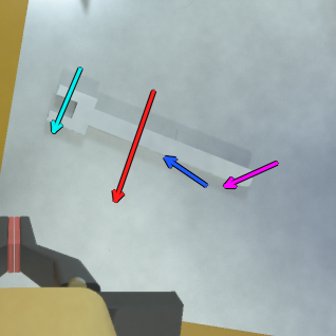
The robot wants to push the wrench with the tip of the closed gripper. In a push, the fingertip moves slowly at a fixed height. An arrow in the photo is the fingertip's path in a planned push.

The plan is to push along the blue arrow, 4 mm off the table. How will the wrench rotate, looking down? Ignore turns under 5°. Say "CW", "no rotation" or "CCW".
no rotation

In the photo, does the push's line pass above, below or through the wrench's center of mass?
Through it

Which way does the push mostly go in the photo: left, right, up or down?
left
